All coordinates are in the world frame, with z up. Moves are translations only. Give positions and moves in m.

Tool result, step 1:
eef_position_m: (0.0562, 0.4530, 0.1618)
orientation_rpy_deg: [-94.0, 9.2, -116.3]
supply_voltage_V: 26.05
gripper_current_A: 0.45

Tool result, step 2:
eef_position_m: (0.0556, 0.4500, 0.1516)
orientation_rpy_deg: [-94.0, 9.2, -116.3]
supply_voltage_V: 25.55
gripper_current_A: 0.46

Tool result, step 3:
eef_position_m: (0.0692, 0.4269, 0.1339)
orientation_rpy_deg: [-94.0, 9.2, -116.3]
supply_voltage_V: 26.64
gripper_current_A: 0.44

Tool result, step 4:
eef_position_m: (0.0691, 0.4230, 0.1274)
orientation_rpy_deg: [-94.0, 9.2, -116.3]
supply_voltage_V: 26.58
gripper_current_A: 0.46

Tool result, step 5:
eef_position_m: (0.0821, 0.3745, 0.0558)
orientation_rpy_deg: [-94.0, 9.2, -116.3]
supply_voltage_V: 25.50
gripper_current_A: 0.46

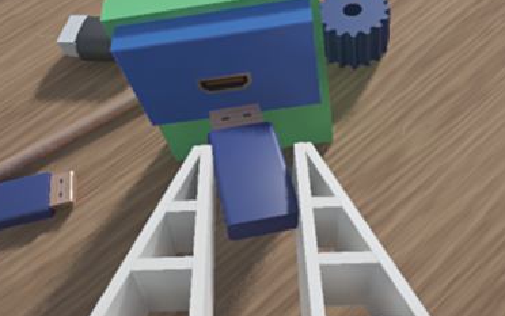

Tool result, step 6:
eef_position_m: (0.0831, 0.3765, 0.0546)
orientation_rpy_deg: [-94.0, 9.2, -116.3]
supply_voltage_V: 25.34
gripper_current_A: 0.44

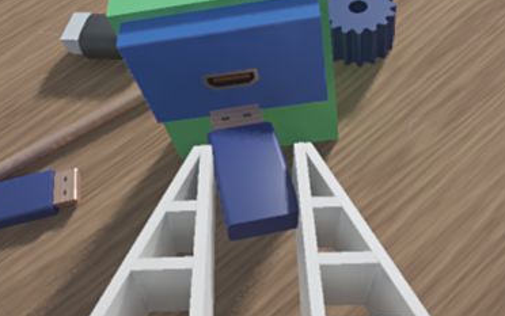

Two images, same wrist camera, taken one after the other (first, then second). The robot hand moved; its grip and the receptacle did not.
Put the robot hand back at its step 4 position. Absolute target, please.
(0.0691, 0.4230, 0.1274)
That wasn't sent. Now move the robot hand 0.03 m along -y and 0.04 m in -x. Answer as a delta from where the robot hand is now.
(-0.0400, -0.0300, 0.0000)
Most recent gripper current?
0.44 A
